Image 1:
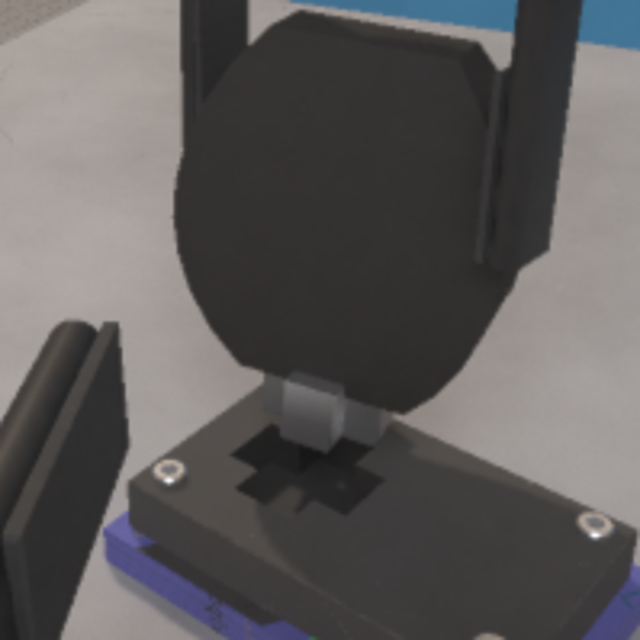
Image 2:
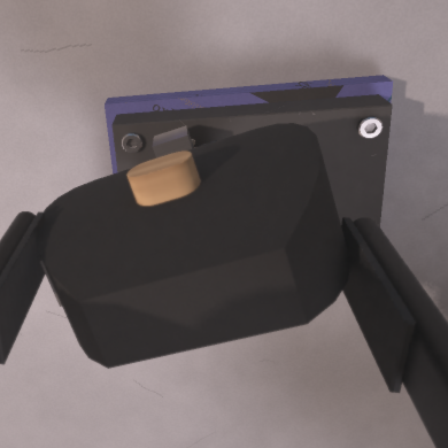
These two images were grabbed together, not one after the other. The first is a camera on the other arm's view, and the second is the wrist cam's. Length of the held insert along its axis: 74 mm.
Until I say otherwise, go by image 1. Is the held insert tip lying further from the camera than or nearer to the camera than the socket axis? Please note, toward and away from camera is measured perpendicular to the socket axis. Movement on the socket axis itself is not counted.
Further
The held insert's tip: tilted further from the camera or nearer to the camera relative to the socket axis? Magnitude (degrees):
Nearer, 3°
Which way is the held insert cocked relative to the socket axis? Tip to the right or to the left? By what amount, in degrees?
Left, 4°
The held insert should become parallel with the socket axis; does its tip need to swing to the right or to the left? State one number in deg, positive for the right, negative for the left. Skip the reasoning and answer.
4
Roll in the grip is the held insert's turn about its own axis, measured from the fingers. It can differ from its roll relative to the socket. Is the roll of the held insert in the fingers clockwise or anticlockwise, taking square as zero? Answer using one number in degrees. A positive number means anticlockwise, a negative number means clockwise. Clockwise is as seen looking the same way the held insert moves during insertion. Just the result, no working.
18
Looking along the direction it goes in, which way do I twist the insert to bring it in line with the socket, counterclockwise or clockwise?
Twist it 14° clockwise.
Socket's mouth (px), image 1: [306, 467]
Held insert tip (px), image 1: [326, 416]
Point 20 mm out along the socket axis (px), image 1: [308, 376]
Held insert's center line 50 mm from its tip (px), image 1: [357, 168]
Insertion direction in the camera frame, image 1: [0.03, 0.88, 0.47]
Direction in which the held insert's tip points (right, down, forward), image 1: [-0.06, 0.90, 0.42]
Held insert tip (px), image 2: [182, 166]
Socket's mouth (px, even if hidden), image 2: [194, 191]
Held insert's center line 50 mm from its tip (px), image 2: [186, 243]
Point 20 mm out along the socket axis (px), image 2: [195, 224]
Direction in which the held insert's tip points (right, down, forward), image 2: [0.14, -0.31, 0.94]
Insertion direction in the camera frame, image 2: [0.15, -0.40, 0.90]
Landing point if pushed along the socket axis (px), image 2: [182, 161]
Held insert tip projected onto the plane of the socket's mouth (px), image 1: [325, 434]
